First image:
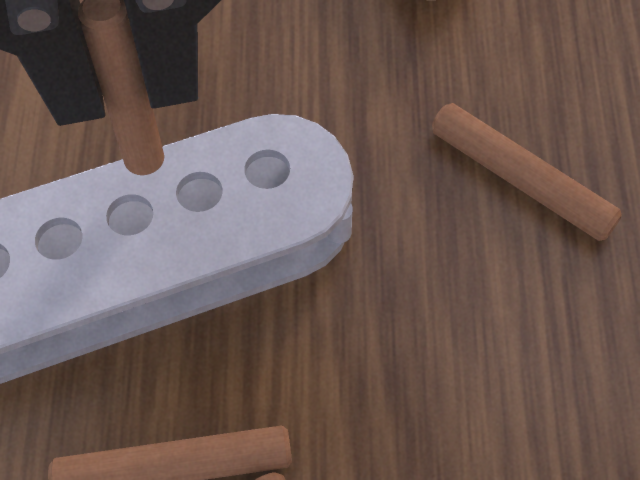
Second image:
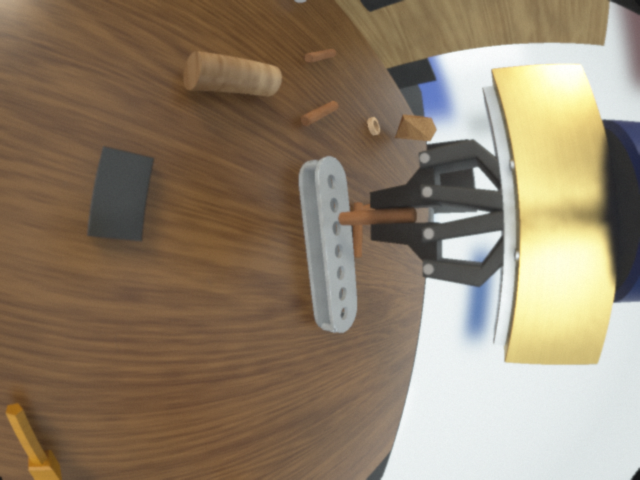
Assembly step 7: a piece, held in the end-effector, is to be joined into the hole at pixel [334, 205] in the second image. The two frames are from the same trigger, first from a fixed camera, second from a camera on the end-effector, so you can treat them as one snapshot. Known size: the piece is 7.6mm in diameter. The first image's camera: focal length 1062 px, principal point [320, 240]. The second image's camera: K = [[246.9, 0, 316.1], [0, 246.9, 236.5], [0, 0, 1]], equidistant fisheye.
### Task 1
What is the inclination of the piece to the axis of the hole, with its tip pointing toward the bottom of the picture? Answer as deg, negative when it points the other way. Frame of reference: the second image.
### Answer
0
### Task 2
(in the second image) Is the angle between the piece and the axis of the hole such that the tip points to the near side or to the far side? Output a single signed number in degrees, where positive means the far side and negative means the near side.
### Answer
1
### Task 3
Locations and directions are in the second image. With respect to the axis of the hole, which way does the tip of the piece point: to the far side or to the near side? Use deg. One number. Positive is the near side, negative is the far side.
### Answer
-1
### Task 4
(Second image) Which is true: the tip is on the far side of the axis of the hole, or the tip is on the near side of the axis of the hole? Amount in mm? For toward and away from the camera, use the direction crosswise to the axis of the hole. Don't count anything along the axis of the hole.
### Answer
5.4 mm to the near side
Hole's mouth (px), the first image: [199, 191]
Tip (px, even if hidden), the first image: [144, 160]
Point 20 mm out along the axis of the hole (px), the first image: [187, 134]
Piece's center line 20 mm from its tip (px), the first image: [126, 97]
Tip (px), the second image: [341, 218]
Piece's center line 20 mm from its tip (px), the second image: [373, 217]
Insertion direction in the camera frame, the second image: [-0.78, 0.00, 0.62]
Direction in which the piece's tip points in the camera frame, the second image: [-0.77, 0.00, 0.64]
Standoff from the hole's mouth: 7.4 mm
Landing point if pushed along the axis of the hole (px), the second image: [330, 219]
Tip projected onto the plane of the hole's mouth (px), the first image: [150, 181]
